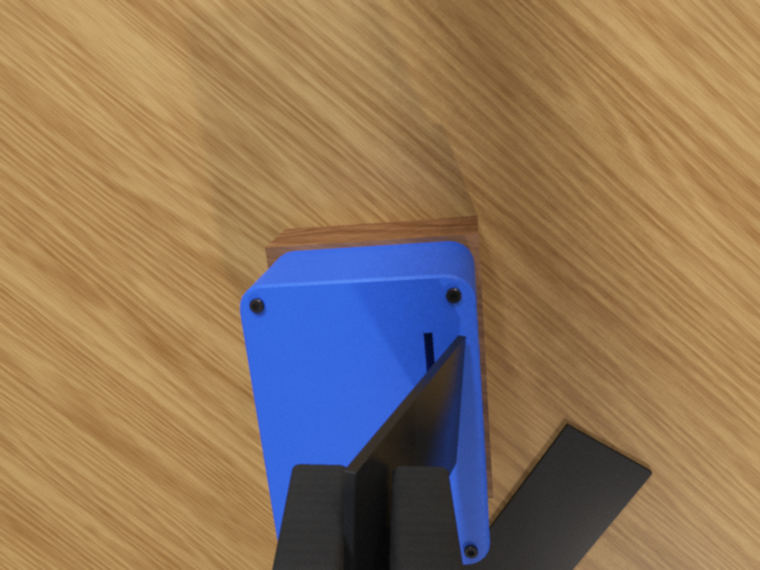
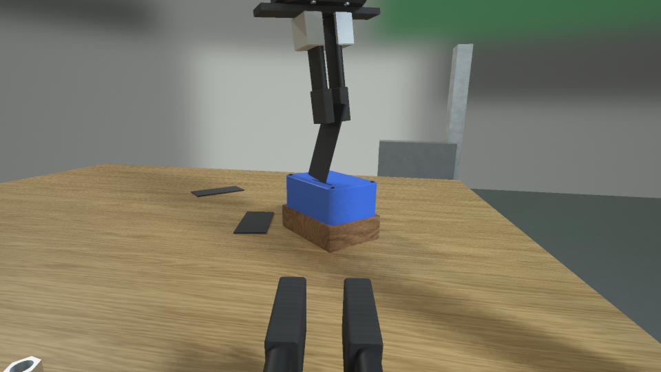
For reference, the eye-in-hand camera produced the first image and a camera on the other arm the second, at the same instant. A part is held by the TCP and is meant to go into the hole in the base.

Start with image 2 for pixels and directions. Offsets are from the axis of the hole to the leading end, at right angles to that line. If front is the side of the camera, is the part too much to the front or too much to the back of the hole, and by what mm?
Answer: Too much to the front, 4.1 mm.
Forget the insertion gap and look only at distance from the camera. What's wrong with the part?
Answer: Too close to the camera.
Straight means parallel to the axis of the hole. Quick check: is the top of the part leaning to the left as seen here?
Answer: No.
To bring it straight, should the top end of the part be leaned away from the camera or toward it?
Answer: Lean it 2.2 degrees toward the camera.
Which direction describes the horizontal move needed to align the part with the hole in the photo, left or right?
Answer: Right
